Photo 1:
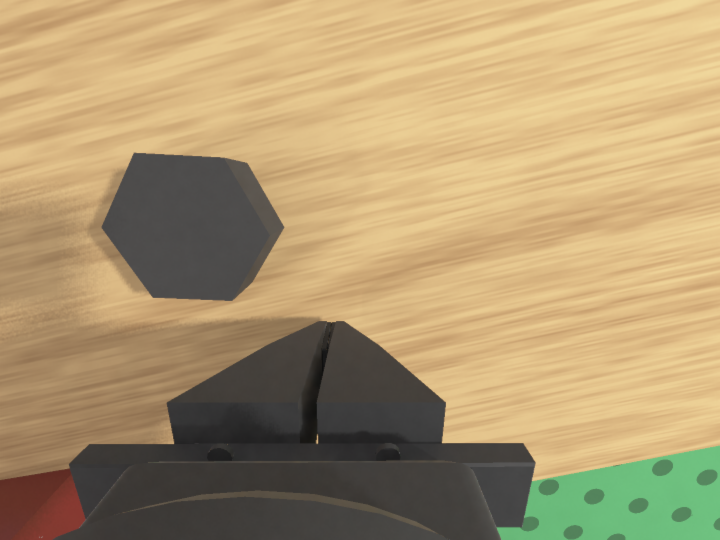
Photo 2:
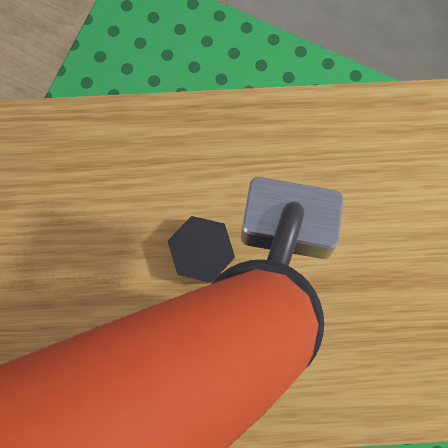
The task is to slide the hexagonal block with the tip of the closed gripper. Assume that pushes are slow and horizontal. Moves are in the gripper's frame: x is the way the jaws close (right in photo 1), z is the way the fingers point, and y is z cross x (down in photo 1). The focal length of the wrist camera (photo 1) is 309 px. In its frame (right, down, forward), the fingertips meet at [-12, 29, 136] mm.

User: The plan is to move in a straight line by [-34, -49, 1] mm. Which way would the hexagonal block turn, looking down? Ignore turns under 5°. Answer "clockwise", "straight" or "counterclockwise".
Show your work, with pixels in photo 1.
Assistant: The push goes from [331, 334] to [244, 222].
In photo 1, it goes mostly up.
The center of mass is at [202, 227].
The push's line passes right of the center of mass.
Pushing up, right of the center of mass, turns it counterclockwise.
Answer: counterclockwise

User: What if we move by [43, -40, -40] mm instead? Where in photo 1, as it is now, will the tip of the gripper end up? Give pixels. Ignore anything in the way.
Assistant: [470, 275]

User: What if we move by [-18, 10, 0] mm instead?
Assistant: [291, 355]
